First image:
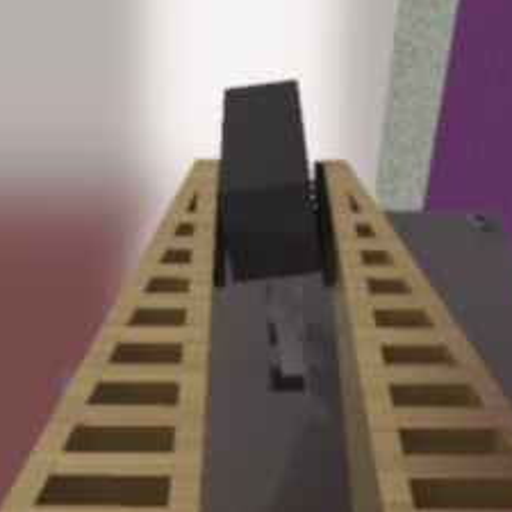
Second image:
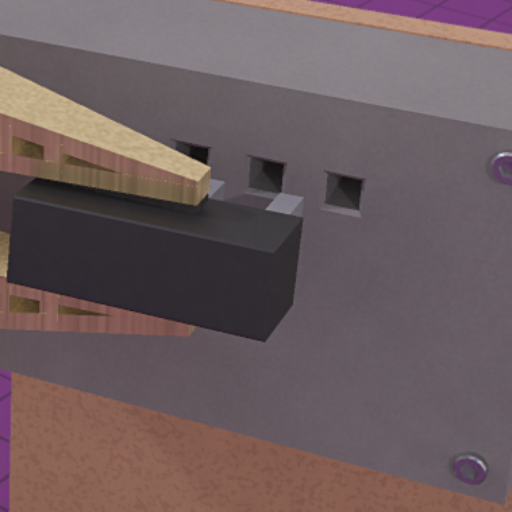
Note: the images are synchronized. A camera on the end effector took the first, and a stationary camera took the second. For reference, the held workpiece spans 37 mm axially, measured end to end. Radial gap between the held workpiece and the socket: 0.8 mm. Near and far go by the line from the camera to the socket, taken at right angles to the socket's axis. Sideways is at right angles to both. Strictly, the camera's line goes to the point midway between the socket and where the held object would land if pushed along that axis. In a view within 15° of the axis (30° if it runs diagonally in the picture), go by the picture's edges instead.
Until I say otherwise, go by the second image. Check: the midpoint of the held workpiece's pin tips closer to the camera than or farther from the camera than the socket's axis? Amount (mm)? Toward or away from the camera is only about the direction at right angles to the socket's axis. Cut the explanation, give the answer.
3 mm farther
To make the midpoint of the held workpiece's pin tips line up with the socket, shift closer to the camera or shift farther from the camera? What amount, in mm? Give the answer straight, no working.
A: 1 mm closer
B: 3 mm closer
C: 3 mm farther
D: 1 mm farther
B
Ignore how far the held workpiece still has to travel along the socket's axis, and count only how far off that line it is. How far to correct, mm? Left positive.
-5 mm
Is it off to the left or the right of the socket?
left
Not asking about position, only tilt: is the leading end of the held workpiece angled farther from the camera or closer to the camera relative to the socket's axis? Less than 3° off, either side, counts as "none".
Farther
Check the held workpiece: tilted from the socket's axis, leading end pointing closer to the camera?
No
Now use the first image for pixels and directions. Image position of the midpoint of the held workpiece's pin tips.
x=291, y=322
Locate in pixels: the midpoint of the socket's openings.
x=286, y=332
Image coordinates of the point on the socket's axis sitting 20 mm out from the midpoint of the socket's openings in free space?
x=289, y=238
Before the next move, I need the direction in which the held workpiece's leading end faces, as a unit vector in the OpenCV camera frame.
[0.15, 0.89, 0.42]
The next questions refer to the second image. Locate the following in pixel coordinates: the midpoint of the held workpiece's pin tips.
x=212, y=190
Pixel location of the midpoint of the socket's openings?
x=264, y=177
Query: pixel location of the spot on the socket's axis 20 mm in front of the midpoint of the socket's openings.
x=222, y=234
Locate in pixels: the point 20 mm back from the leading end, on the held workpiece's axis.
x=172, y=230
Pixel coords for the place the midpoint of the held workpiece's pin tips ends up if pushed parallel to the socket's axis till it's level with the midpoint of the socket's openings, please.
x=227, y=172
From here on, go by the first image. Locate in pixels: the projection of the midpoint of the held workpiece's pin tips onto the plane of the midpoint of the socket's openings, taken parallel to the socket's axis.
x=290, y=354
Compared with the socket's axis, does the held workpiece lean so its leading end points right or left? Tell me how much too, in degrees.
9° right
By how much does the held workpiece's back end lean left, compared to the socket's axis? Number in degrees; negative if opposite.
9
